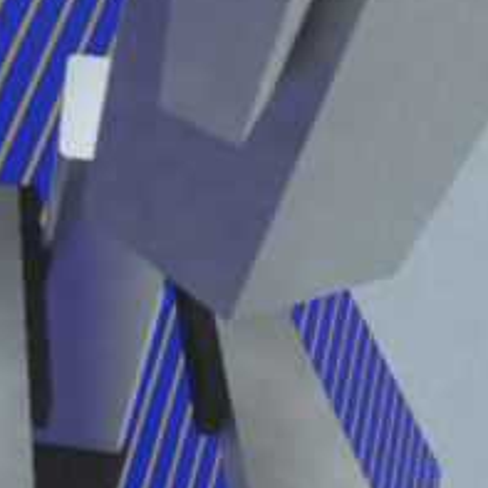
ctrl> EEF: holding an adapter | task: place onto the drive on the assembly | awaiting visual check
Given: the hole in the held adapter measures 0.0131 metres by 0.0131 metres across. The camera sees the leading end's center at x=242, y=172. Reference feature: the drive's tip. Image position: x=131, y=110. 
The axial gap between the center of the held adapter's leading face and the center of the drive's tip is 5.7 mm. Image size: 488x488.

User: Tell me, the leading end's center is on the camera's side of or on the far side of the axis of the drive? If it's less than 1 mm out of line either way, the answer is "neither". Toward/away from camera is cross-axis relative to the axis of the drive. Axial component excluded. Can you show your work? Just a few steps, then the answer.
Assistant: Leading end at x=242, y=172, drive at x=131, y=110
Gap along the axis ≈ 5.7 mm
Pushed straight on, it lands at x=229, y=212
Its miss has a component of 74.2 px towards the camera
Scale that way ≈ 8.54 px/mm
Offset = 74.2 / 8.54 = 8.7 mm
So: camera's side
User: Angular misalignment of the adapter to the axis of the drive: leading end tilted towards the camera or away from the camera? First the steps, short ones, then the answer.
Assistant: Leading end at x=242, y=172
10 mm back along its center line: x=269, y=101
If it were straight, that would be at x=267, y=94
The difference has a component of 6.8 px towards the camera
At about 9.37 px/mm, that's 6.8 / 9.37 = 0.7 mm
Its rear end leans asin(0.7 / 10) = 4° that way, so its leading end points away from the camera
So: away
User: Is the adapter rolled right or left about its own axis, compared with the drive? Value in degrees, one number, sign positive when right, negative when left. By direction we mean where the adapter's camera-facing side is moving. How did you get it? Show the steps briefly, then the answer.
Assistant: Across its leading end, its midline runs from x=94, y=144 to x=395, y=202
Matched to the drive, that would run from x=93, y=154 to x=394, y=192
So it's rolled about 5° left
So: -5
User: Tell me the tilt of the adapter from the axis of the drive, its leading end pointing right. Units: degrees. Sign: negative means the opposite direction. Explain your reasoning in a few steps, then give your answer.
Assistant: Leading end at x=242, y=172
10 mm back along its center line: x=269, y=101
If it were straight, that would be at x=267, y=94
The difference has a component of 2.9 px right
At about 13.3 px/mm, that's 2.9 / 13.3 = 0.2 mm
Its rear end leans asin(0.2 / 10) = 1° that way, so its leading end points left
So: -1
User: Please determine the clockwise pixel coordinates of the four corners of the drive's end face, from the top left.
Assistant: x=68, y=53, x=201, y=68, x=200, y=172, x=58, y=155
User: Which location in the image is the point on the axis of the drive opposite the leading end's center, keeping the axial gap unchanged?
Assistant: x=140, y=69
